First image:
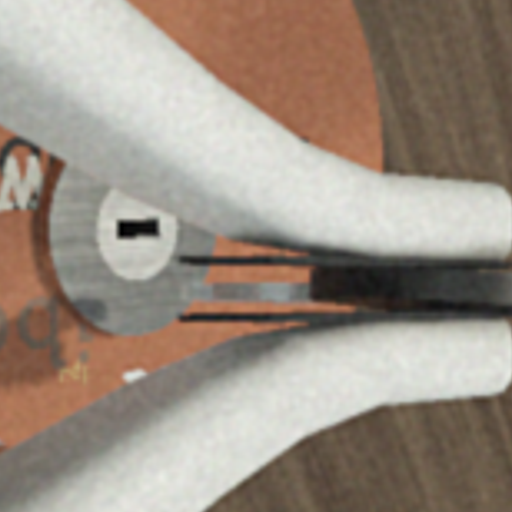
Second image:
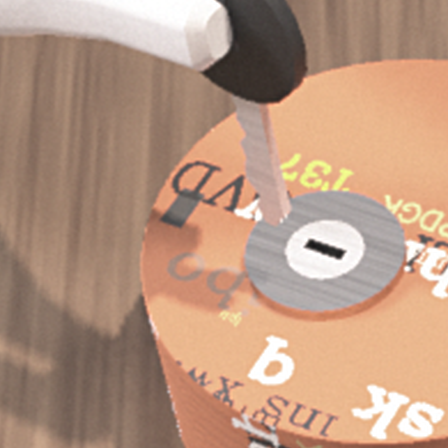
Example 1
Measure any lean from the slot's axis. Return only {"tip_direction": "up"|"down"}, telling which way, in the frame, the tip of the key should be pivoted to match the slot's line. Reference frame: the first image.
{"tip_direction": "up"}

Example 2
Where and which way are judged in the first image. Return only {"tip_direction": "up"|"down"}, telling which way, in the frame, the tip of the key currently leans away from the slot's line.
{"tip_direction": "down"}

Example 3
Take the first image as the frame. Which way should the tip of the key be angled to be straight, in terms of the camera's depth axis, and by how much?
Toward the camera, 5°

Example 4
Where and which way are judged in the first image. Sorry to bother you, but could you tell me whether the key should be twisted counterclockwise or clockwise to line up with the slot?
Counterclockwise

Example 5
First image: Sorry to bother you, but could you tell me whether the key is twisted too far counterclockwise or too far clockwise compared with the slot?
Clockwise

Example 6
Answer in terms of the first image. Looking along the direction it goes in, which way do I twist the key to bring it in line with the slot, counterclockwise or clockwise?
Twist it 9° counterclockwise.

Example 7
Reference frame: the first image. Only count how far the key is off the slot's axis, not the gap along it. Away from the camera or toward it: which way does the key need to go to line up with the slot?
away

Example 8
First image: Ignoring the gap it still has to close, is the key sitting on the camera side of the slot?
Yes

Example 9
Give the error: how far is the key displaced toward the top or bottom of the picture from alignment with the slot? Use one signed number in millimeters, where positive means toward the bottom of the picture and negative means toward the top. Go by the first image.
+7.1 mm

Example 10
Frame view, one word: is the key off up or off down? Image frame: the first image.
down
